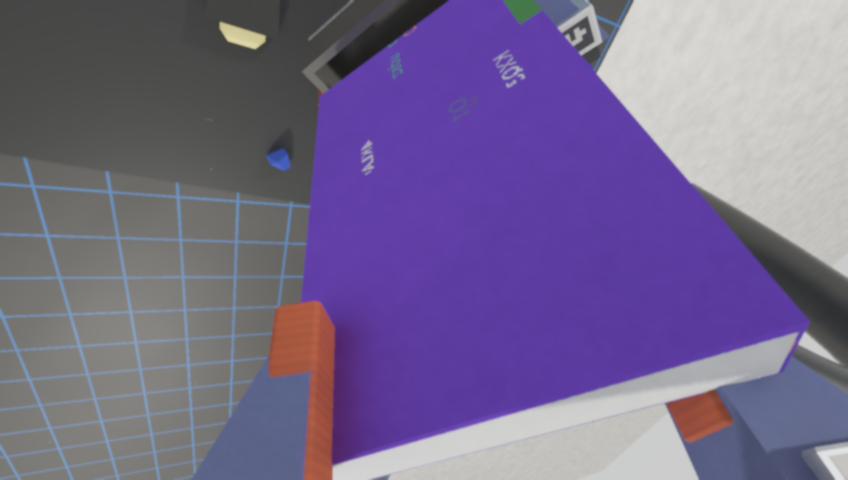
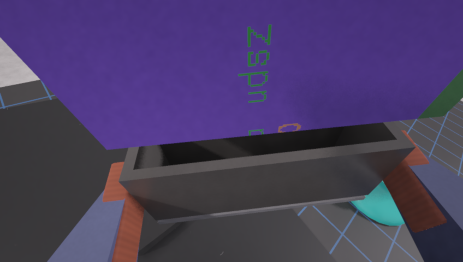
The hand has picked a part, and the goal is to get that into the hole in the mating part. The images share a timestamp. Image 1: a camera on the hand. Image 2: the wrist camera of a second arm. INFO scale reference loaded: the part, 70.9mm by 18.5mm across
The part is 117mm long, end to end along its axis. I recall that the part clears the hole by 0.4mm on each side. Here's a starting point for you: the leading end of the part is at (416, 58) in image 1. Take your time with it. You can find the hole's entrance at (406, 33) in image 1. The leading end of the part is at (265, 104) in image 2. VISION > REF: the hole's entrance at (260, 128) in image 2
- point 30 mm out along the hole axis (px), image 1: (415, 70)
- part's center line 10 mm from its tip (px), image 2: (268, 68)
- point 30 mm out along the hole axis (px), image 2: (267, 22)
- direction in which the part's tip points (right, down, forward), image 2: [0.07, 0.64, 0.77]
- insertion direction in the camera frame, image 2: [0.06, 0.67, 0.74]
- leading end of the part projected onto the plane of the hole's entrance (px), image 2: (262, 138)
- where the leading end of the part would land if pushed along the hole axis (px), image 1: (413, 43)
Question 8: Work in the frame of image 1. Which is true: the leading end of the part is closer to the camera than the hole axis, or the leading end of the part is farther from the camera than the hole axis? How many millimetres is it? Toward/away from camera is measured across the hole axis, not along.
4 mm farther
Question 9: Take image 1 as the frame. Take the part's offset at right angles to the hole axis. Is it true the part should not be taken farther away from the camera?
Yes
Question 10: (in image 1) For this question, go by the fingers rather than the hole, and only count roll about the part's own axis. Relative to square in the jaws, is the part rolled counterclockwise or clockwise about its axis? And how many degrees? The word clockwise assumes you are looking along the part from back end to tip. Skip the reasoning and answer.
29 degrees counterclockwise
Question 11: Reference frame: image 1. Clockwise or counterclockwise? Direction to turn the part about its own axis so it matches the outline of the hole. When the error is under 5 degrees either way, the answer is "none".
none
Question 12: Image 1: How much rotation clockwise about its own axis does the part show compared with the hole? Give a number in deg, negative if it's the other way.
2
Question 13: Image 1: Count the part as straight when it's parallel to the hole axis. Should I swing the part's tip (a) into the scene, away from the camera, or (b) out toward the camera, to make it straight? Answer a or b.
a
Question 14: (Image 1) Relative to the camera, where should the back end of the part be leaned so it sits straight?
Toward the camera
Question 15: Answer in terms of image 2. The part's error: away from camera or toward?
Toward the camera.
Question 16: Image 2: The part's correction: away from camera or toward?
Away from the camera.
